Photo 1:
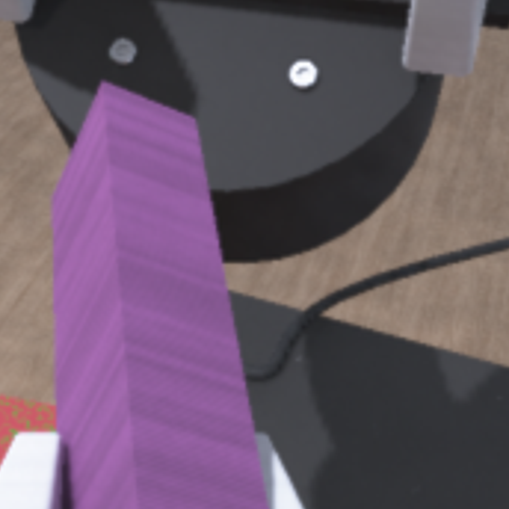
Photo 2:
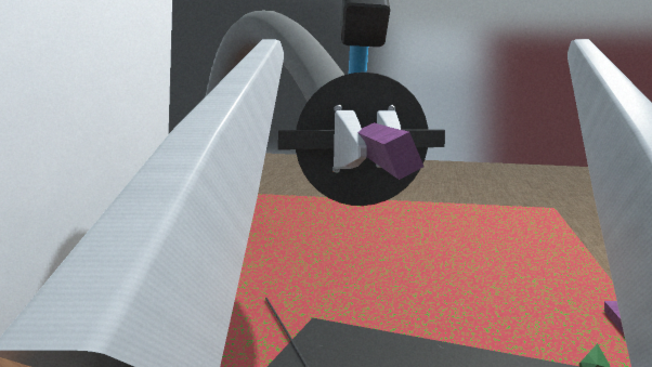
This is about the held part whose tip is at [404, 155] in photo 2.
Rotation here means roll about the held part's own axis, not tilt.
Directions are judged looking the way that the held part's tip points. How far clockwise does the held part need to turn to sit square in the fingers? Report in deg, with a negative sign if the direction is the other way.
-24

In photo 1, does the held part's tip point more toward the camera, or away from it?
Away

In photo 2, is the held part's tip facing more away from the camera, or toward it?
Toward
